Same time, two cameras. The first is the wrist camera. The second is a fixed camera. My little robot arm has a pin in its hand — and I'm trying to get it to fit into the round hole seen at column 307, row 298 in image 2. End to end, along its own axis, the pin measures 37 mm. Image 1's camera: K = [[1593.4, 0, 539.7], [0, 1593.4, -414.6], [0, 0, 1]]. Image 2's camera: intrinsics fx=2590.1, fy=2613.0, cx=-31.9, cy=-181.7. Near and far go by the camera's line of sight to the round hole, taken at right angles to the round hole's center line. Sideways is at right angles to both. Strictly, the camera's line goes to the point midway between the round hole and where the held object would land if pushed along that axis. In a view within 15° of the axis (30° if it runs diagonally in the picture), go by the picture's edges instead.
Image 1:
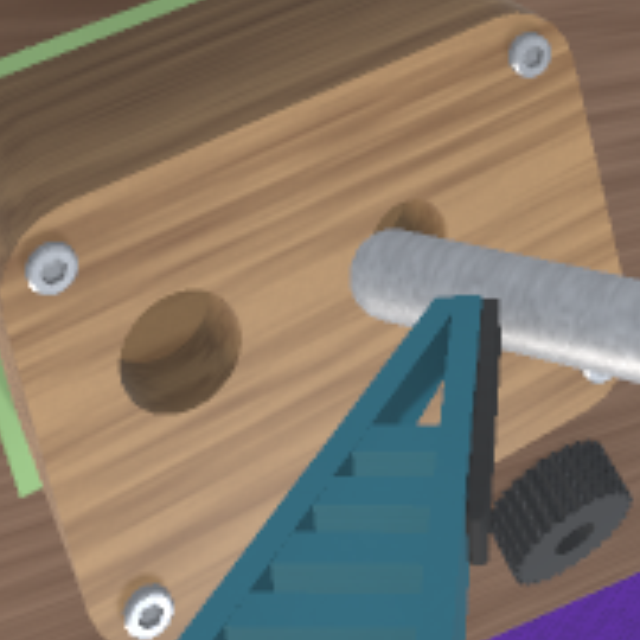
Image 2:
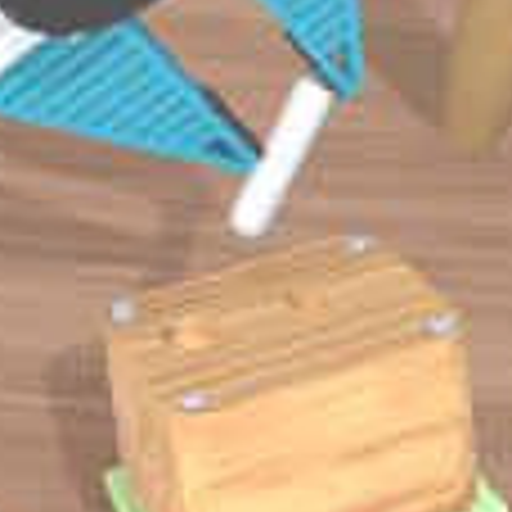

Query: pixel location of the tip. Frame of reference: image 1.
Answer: (358, 266)
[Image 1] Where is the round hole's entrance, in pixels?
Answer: (409, 241)
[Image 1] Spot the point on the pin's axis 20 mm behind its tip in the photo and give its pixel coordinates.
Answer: (532, 306)
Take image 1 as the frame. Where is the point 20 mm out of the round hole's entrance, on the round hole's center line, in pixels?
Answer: (487, 319)
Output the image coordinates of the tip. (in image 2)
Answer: (241, 233)
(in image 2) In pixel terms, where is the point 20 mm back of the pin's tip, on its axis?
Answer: (282, 152)
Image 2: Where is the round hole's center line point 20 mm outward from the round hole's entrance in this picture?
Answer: (298, 214)
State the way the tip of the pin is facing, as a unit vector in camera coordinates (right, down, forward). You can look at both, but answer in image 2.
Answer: [-0.41, 0.88, 0.22]
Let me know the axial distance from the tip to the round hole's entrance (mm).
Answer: 14.5
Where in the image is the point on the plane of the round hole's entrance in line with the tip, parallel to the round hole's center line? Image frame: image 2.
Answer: (248, 294)
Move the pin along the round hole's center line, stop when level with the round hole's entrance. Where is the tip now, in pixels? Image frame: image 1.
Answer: (309, 212)
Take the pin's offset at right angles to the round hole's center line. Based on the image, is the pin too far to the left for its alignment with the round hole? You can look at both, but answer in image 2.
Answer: Yes
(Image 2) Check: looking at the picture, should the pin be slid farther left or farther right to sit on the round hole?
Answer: Farther right
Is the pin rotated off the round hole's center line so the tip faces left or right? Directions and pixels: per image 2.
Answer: left
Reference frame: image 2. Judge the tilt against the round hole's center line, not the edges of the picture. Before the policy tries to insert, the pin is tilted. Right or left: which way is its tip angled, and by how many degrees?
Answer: Left, 32 degrees
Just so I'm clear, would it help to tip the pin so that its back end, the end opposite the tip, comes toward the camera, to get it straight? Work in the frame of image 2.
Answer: Yes
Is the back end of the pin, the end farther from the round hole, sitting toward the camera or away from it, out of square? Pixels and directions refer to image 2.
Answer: Away from it
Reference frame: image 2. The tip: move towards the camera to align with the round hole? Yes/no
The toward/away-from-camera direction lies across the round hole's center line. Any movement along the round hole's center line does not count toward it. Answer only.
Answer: yes
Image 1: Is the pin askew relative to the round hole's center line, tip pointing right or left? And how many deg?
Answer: 26 degrees left
